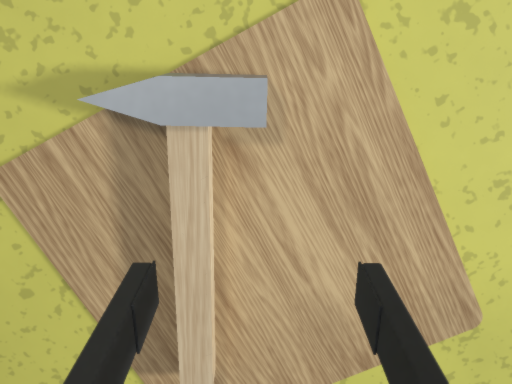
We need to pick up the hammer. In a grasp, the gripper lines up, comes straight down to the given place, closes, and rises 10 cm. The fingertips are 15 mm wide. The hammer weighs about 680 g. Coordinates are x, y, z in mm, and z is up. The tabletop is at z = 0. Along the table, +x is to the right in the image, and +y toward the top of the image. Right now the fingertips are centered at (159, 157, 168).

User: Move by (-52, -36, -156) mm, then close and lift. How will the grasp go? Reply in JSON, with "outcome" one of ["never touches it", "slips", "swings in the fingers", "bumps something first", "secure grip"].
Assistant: {"outcome": "swings in the fingers"}

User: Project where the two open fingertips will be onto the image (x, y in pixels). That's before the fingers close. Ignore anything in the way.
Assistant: (138, 206) and (227, 206)

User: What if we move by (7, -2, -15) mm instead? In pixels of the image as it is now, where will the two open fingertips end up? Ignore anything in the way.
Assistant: (186, 263) and (364, 264)

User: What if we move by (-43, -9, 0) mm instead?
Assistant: (27, 304) and (221, 305)

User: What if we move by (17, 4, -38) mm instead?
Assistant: (221, 221) and (379, 222)

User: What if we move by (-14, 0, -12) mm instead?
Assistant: (123, 262) and (306, 263)

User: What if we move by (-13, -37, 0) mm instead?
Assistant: (129, 374) and (310, 375)

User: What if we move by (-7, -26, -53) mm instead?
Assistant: (172, 268) and (309, 269)
